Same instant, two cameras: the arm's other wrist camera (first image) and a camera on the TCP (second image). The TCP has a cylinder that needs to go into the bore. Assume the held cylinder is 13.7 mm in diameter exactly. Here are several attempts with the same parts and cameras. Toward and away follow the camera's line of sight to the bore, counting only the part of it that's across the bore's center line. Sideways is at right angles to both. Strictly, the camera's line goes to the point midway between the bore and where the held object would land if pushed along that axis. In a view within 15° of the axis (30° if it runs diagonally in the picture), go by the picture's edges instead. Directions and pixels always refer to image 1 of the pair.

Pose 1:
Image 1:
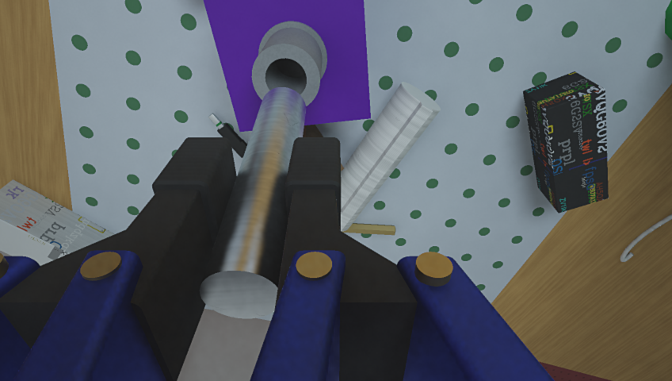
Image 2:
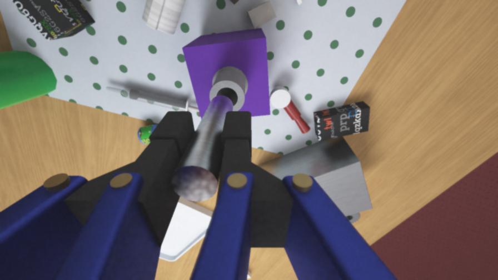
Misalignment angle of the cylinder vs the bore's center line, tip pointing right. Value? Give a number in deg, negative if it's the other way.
-2

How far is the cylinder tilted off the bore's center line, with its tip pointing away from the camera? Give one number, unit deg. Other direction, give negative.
-5
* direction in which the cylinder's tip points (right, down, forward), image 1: [0.00, -0.64, 0.77]
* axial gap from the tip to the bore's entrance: 20 mm

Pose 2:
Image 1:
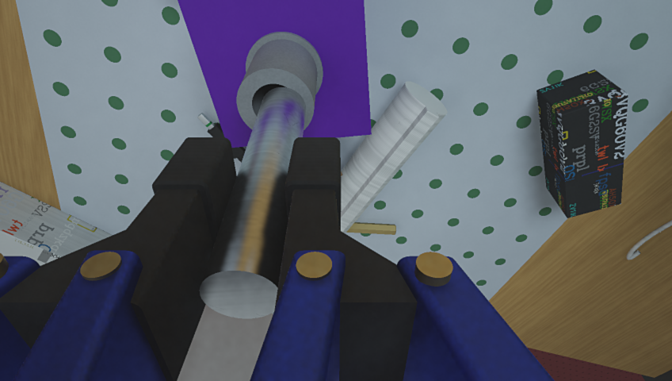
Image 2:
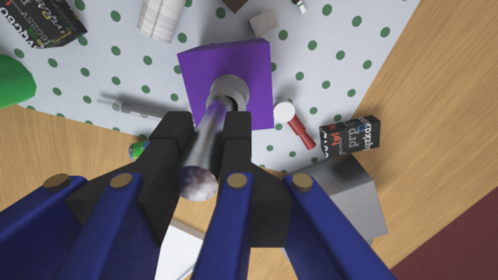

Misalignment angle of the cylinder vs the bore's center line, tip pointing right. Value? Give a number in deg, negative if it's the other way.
0

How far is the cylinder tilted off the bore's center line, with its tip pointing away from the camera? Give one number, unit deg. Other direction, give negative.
0
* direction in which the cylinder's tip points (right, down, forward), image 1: [0.00, -0.64, 0.77]
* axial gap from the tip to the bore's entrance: 0 mm

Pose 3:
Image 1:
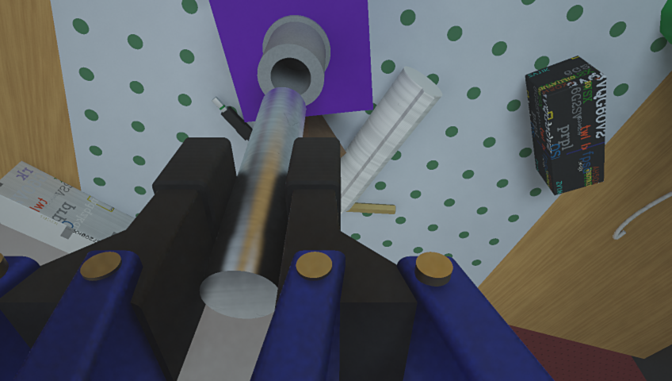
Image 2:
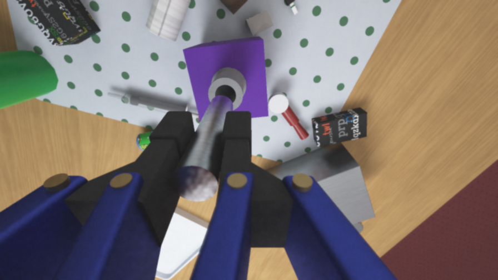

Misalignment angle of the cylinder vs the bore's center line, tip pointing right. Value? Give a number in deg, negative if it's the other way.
0

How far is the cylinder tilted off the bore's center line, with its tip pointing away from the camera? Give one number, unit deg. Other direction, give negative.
0
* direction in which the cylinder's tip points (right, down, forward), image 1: [0.00, -0.64, 0.77]
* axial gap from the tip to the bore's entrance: 23 mm

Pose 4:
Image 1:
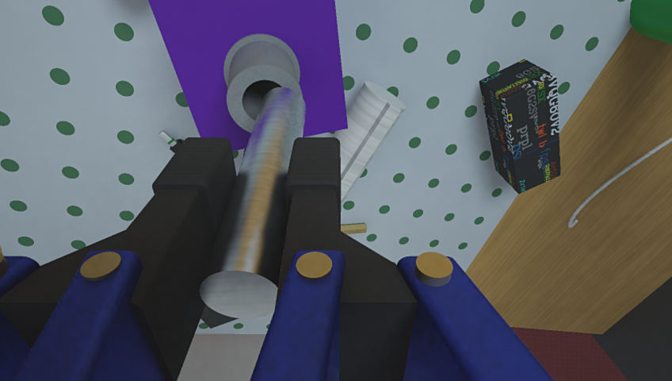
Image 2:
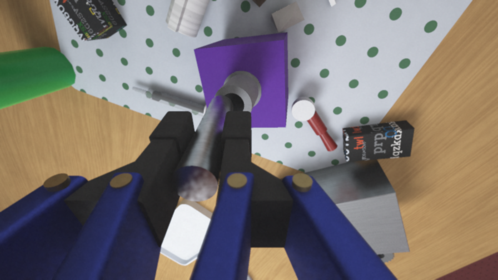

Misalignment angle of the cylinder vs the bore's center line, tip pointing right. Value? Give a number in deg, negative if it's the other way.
11

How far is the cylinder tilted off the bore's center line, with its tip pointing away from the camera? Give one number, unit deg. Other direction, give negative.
-2
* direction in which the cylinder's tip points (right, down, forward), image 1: [0.00, -0.64, 0.77]
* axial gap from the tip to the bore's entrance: 5 mm
